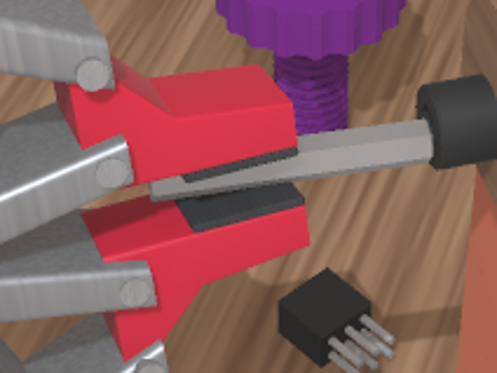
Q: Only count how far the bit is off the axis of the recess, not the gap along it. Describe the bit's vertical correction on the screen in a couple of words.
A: Move it up
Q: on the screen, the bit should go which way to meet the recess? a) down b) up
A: b
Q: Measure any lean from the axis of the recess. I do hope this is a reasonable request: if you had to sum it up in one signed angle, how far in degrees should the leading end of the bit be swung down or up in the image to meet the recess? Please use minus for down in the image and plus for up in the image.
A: +3°
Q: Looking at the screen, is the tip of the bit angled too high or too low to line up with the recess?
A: Too low
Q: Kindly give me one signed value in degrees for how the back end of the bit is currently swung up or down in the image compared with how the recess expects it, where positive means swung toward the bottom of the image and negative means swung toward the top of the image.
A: -3°
